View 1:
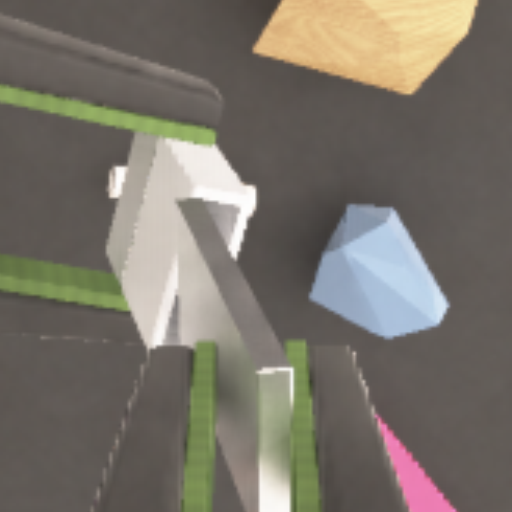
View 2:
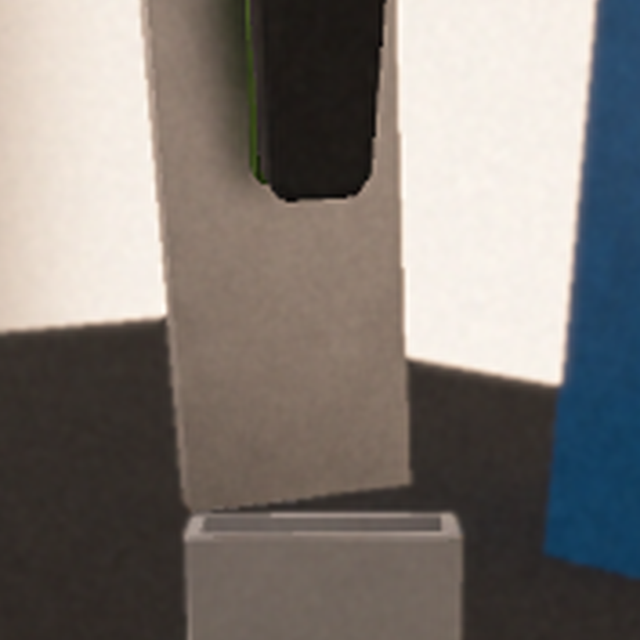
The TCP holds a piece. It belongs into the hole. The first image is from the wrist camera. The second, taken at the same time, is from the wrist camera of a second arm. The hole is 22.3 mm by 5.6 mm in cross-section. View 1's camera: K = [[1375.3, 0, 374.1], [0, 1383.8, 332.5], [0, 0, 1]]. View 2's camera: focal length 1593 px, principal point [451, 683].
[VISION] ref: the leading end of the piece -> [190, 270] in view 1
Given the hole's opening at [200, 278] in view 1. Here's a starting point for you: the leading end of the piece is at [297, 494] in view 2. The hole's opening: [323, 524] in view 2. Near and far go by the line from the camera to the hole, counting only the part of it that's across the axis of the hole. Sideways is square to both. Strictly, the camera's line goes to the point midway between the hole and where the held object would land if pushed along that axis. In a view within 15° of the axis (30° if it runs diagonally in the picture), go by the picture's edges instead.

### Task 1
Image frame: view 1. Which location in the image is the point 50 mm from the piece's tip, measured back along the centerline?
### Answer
[273, 455]
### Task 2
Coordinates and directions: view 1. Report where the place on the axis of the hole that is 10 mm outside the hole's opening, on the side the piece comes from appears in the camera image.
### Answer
[218, 310]
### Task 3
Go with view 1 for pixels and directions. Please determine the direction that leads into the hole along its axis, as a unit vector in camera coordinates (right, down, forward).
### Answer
[-0.33, -0.45, 0.83]
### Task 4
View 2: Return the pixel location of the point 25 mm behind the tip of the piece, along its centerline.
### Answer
[281, 206]
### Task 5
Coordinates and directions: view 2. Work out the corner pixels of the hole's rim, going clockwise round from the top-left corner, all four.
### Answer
[204, 517], [441, 515], [446, 531], [200, 533]
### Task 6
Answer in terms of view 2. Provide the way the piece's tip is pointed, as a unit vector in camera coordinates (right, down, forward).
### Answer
[0.01, 0.91, 0.41]
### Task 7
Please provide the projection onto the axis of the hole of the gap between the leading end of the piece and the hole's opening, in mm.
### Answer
4 mm
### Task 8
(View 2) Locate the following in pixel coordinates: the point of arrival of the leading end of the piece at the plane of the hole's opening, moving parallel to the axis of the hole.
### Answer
[298, 532]
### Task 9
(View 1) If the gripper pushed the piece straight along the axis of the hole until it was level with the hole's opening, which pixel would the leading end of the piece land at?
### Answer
[184, 259]
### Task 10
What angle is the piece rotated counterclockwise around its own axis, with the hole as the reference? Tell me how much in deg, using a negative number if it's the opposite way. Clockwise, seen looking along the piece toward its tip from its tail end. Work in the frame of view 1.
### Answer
16
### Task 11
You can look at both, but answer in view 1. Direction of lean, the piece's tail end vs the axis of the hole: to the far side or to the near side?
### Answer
Near side
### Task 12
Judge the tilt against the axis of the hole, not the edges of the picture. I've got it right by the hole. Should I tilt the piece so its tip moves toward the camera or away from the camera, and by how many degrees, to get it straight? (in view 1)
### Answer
Tip toward the camera, 4°
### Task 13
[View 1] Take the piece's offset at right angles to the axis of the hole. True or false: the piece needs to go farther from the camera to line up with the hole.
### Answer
True
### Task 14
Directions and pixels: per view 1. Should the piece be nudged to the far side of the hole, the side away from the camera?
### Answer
Yes
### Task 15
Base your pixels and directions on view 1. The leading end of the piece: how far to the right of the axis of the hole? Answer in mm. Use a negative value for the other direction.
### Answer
-1
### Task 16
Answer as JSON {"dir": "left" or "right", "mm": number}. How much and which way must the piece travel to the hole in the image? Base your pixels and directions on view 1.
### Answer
{"dir": "right", "mm": 1}
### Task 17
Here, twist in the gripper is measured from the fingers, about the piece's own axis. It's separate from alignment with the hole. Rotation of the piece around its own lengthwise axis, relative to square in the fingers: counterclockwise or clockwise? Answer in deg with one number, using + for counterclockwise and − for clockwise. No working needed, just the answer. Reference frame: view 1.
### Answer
1
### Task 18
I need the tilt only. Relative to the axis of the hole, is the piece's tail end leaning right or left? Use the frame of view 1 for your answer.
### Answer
Left
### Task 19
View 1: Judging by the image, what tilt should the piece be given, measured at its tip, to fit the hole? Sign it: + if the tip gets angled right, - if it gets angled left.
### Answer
-2°
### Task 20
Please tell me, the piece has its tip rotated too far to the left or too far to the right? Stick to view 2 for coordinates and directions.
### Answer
Too far to the right.
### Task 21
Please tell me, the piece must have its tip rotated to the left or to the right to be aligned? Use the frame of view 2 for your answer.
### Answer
To the left.
